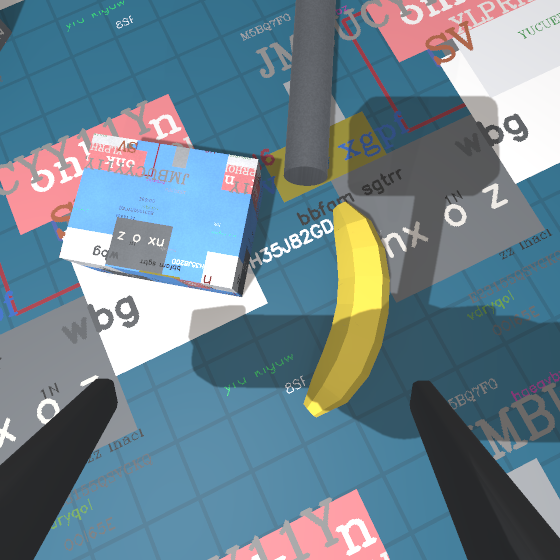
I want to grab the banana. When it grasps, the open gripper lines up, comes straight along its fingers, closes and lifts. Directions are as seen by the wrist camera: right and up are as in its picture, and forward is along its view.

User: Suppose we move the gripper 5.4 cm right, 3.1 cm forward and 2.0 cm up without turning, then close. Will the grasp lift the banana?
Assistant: No

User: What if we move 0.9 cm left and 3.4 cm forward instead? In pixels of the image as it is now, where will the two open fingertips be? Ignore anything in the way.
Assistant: (129, 369) and (363, 370)

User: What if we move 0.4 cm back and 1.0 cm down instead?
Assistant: (110, 422) and (415, 425)
